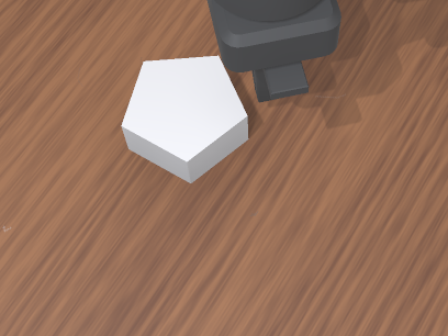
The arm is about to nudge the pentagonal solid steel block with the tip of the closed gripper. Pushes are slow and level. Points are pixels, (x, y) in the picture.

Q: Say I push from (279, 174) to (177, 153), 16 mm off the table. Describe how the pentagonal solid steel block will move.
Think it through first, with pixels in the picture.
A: In the picture, it goes mostly left.
The center of mass is at (185, 115).
The push's line passes below the center of mass.
Pushing left, below the center of mass, turns it clockwise.
Answer: It slides, and turns clockwise by about 30° (seen from above).
